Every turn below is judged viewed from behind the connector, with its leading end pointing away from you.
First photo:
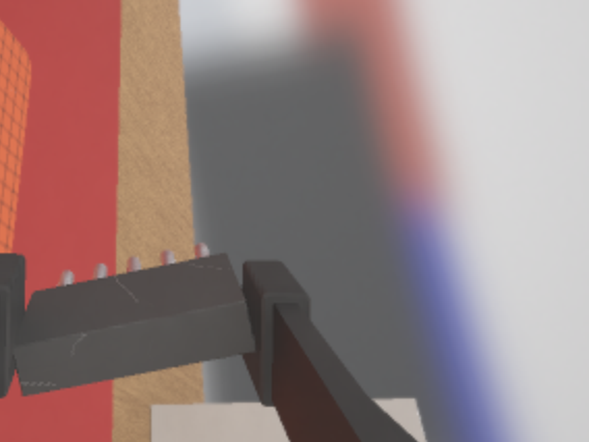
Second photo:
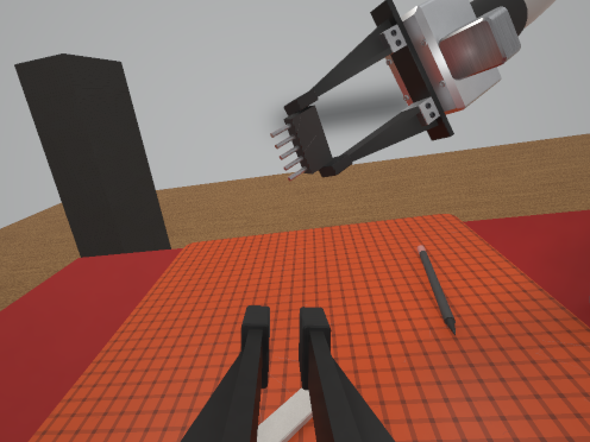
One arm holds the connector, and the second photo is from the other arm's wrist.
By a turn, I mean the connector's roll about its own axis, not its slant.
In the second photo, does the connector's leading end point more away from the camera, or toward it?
Toward

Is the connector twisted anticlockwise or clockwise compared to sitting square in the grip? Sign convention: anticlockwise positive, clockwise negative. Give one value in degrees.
14

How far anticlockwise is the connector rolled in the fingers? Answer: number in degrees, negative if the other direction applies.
14
